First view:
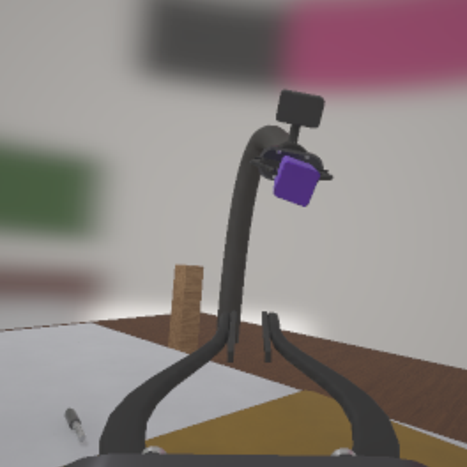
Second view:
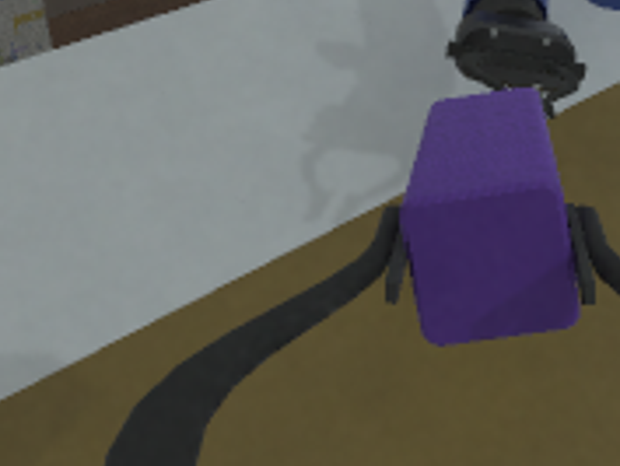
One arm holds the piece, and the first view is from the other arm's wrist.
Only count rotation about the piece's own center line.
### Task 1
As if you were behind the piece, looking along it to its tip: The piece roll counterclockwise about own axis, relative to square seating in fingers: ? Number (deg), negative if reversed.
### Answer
9
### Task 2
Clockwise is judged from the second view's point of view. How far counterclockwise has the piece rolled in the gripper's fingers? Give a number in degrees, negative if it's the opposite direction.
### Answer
9
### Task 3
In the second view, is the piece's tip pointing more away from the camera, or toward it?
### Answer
away
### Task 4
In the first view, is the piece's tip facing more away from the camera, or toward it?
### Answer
toward
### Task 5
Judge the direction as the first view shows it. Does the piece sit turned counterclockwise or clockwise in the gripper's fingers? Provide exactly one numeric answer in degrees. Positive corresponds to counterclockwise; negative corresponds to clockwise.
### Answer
-9
